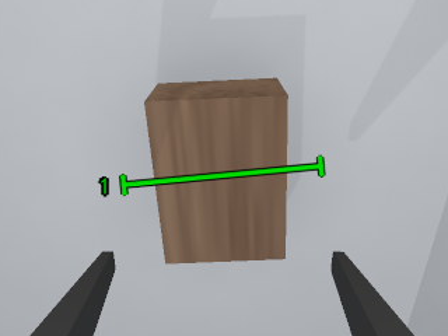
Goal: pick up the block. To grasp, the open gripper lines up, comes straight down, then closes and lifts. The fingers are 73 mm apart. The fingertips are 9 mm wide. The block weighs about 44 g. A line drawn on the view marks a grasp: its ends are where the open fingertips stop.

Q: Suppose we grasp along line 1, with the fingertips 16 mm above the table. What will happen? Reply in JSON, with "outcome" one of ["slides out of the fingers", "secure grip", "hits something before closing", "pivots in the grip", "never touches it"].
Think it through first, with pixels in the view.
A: Open fingertips: (123, 184) and (320, 166)
Way in: clear.
The fingers overlap it by 9 mm from their tips.
Width at the pads: 45 mm
Once gripped, the pads press on it head-on.
Weight: about 44 g
Center of mass: (221, 170), 1 mm horizontally from the middle of where it's gripped
The pads can hold that.
Answer: {"outcome": "secure grip"}
